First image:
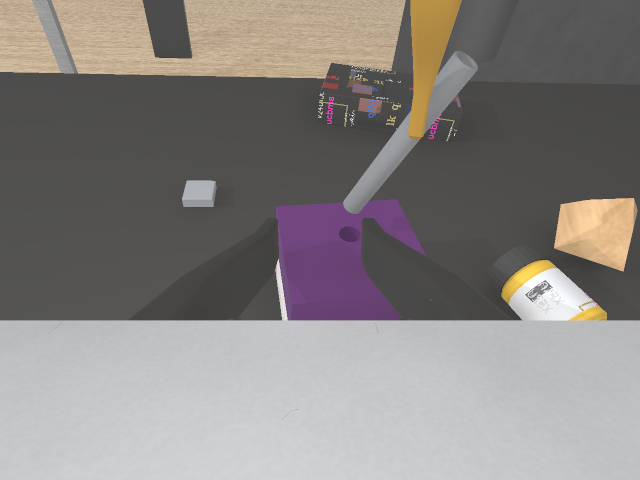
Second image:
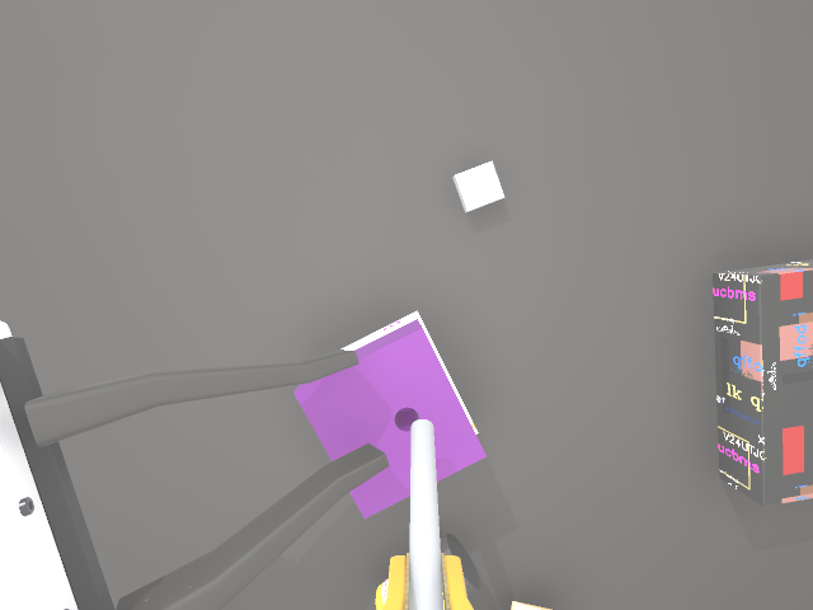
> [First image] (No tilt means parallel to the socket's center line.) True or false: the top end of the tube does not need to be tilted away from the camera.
False
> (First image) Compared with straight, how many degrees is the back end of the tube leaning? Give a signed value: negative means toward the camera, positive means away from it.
-7°
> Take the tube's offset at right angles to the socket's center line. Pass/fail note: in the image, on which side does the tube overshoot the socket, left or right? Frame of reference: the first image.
Left
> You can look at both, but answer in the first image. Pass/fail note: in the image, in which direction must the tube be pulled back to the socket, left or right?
Right
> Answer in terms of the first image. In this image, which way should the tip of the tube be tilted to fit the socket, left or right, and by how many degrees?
Right, 21 degrees
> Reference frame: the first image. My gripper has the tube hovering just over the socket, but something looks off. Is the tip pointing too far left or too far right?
Too far left.
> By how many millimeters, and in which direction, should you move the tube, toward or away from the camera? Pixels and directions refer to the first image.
6 mm toward the camera
